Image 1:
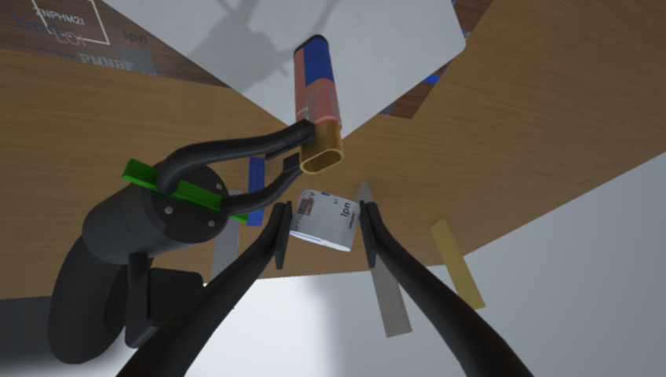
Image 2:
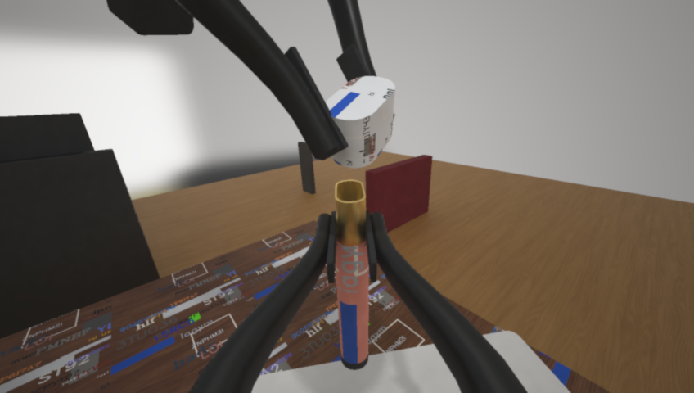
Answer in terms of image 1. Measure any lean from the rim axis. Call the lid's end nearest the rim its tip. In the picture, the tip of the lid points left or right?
right
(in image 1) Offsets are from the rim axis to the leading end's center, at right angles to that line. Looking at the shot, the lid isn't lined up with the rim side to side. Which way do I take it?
Left
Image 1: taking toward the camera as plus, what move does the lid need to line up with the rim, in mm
+5 mm
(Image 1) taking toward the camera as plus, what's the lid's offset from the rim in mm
-5 mm
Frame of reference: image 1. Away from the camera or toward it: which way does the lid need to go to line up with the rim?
toward
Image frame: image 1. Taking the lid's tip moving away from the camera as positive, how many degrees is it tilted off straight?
-9.9°
